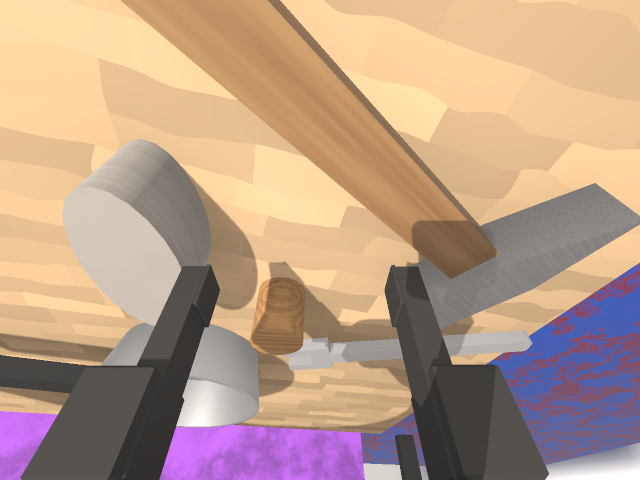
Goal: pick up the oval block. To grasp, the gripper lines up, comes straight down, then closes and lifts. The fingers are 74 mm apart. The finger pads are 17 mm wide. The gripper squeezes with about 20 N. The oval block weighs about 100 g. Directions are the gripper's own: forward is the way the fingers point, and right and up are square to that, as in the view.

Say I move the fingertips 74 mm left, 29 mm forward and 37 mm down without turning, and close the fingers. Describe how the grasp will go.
It's held firmly, and lifts cleanly.

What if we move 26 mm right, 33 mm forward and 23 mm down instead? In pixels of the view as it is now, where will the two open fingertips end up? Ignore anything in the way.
(287, 257) and (415, 258)

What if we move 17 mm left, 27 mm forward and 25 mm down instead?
(209, 267) and (341, 267)
